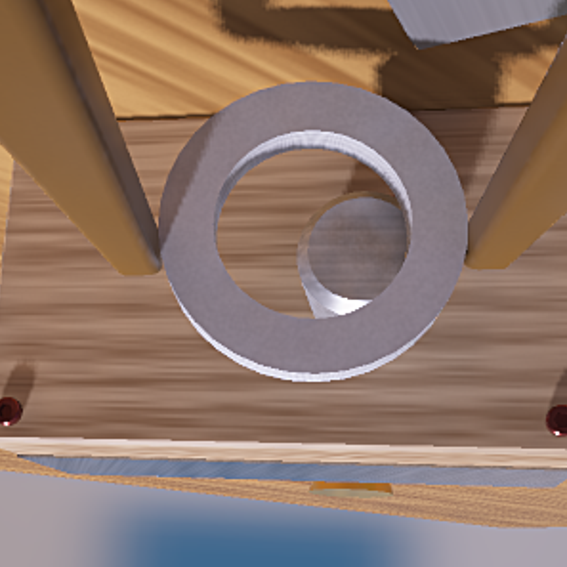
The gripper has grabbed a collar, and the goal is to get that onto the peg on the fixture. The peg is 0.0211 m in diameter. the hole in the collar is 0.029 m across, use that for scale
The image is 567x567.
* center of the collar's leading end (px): [311, 236]
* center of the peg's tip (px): [362, 248]
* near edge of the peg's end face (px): [373, 299]
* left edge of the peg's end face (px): [308, 260]
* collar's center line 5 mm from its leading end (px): [312, 224]
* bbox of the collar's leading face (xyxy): [164, 102, 459, 380]
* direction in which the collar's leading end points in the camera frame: [0.01, 0.20, 0.98]
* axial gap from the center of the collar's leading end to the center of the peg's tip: 4.7 mm
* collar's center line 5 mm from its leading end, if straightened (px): [308, 223]
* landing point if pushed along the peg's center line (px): [314, 248]
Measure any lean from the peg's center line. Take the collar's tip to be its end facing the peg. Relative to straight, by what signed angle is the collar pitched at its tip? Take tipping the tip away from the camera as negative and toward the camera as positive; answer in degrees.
-3°
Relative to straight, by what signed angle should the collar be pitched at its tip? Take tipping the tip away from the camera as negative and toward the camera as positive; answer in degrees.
+3°
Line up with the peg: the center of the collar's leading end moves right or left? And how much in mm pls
right, 7.2 mm
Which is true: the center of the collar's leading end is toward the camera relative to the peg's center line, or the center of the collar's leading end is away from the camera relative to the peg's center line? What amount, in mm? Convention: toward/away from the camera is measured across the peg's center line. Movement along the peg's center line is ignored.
away, 1.8 mm
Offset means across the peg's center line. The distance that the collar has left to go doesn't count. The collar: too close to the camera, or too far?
Too far
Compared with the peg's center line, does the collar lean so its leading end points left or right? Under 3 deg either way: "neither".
left
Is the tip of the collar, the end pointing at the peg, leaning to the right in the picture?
No
